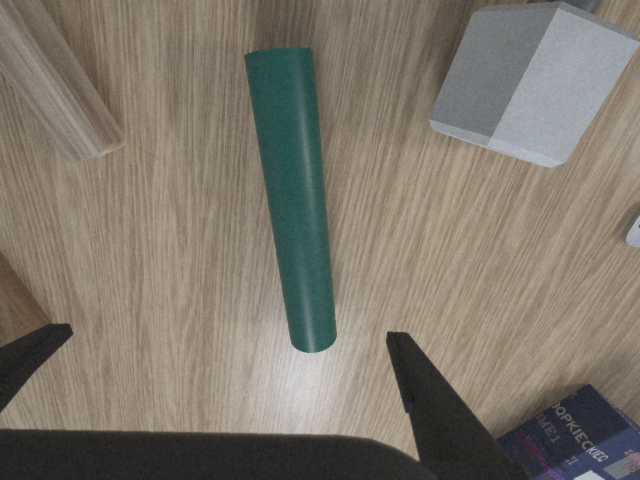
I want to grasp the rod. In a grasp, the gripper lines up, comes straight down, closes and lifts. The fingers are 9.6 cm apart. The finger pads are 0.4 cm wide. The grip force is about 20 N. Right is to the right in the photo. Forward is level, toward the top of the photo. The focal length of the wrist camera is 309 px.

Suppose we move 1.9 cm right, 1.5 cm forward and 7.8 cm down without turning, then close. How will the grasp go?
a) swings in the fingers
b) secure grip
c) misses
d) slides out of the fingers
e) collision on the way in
b

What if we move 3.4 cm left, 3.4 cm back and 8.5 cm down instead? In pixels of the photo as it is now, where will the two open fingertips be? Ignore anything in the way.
(136, 277) and (296, 282)

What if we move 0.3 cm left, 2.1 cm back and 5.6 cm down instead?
(162, 285) and (355, 290)

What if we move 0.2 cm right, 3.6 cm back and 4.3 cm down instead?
(167, 325) and (366, 330)
